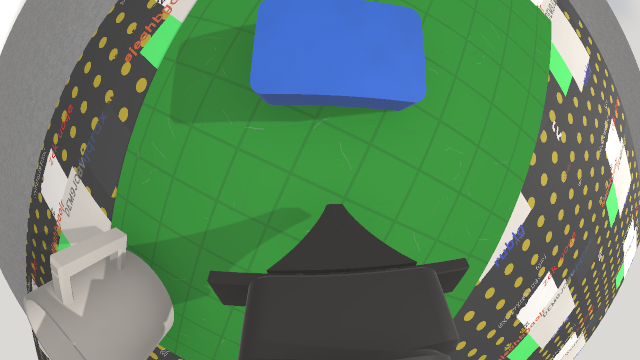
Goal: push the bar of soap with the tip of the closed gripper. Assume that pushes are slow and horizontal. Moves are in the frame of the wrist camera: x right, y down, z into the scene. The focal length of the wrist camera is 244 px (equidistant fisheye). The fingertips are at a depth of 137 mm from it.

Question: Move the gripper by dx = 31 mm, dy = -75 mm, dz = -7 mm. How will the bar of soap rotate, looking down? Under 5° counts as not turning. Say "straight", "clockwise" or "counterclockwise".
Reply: counterclockwise

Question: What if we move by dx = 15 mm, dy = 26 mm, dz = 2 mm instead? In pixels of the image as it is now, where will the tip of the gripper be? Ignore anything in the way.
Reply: [359, 251]
